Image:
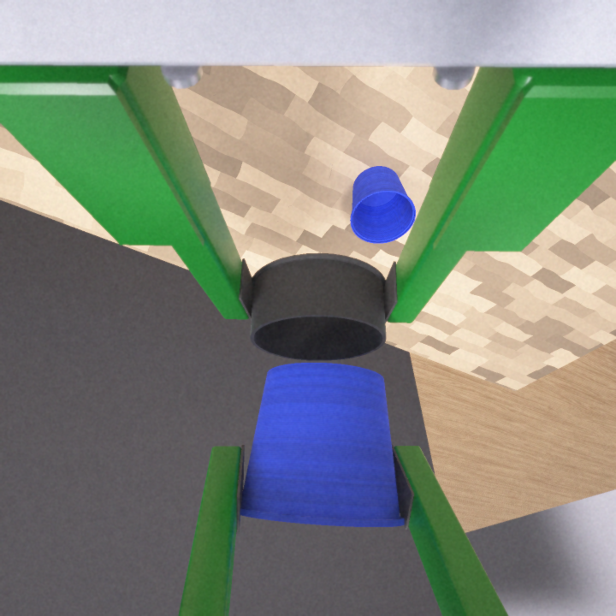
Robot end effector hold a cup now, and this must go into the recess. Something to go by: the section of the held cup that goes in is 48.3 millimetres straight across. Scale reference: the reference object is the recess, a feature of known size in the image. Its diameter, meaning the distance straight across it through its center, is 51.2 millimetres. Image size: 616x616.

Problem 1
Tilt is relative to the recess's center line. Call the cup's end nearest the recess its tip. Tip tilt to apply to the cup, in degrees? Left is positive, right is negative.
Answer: +3°
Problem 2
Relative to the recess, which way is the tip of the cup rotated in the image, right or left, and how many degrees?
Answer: Right, 3 degrees
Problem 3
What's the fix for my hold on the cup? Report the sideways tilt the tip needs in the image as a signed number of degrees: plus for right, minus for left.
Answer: -3°
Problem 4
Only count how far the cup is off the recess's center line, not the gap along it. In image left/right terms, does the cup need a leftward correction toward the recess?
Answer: Yes
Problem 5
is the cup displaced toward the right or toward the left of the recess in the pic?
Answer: toward the right
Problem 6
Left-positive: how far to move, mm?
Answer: 2.9 mm
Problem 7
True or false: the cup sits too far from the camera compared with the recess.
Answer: True
